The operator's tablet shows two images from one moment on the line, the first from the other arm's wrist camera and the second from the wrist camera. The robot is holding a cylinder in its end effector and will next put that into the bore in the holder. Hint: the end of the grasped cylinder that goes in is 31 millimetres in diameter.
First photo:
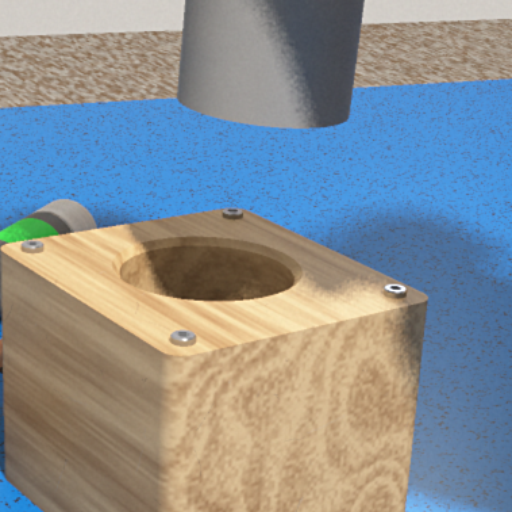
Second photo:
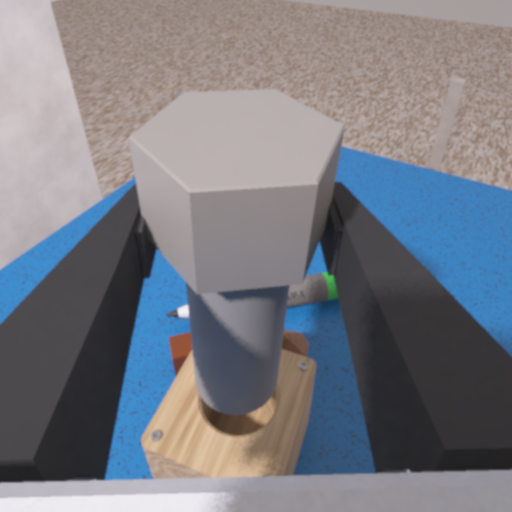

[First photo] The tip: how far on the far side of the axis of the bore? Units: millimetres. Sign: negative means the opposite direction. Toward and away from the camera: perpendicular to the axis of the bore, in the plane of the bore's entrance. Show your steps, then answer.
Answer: The first photo: tip at (263, 105), bore at (207, 267)
The second photo: tip at (236, 373), bore at (239, 395)
Let g be the gap along the axis, d the offset away from the first photo's camera, and s the offset to the right in the first photo
s ≈ 8.8 mm
In the first photo it looks 29.1 mm out along the axis: 0.94 g + 0.34 d - 0.01 s = 29.1
In the second photo it looks -0.6 mm across the axis (right is positive): 0.88 d + 0.48 s = -0.6
Solving: g = 33.0 mm, d = -5.5 mm
Answer: -5.5

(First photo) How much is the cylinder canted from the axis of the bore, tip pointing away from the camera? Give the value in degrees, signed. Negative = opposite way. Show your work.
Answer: If it were straight, the cylinder would be seen about 77° from end-on
It's seen about 77° from end-on
Its top leans 77 - 77 = 0°
Answer: 0

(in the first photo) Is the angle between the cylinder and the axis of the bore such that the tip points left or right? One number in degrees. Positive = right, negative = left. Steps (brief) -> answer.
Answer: Tip at (263, 105)
10 mm back along its center line: (269, 49)
If it were straight, that would be at (266, 49)
The difference has a component of 3.0 px right
At about 5.68 px/mm, that's 3.0 / 5.68 = 0.5 mm
Its top leans asin(0.5 / 10) = 3° that way, so its tip points left
Answer: -3
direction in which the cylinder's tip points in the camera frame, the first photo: [-0.12, 0.91, 0.39]
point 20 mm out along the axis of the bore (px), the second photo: (237, 368)
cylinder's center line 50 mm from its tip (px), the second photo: (237, 285)
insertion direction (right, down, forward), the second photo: [0.01, 0.80, 0.60]
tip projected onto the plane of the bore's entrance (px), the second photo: (238, 418)
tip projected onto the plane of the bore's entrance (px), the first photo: (253, 279)
